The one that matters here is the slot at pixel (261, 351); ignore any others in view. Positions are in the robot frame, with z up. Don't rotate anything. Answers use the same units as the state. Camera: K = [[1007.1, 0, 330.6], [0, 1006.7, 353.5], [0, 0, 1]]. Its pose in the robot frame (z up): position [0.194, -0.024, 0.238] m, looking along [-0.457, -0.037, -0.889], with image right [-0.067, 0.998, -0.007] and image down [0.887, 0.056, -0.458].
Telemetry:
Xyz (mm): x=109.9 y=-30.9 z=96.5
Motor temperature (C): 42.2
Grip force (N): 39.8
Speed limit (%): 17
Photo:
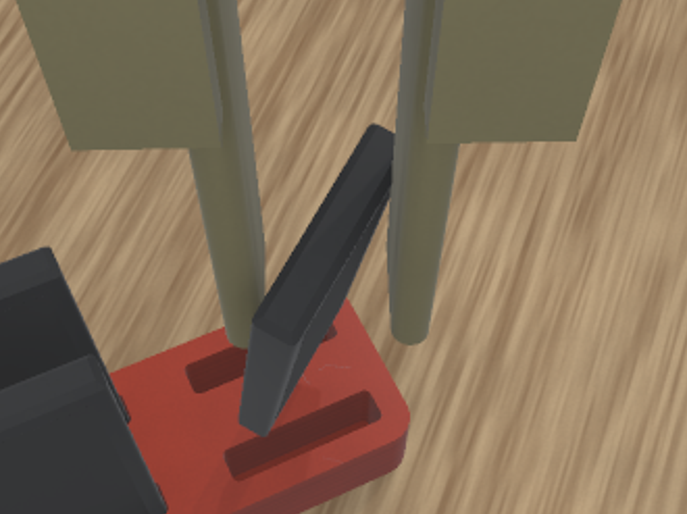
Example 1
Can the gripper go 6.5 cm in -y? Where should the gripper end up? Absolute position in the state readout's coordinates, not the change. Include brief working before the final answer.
Now at x=109.9 y=-30.9 z=96.5
Move by x=0.0 y=-65.0 z=0.0
x: 109.9 + 0.0 = 109.9
y: -30.9 - 65.0 = -95.9
z: 96.5 + 0.0 = 96.5
So: x=109.9 y=-95.9 z=96.5
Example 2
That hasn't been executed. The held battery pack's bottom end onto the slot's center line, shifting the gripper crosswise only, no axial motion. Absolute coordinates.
x=99.7 y=-39.7 z=96.5
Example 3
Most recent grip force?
39.8 N
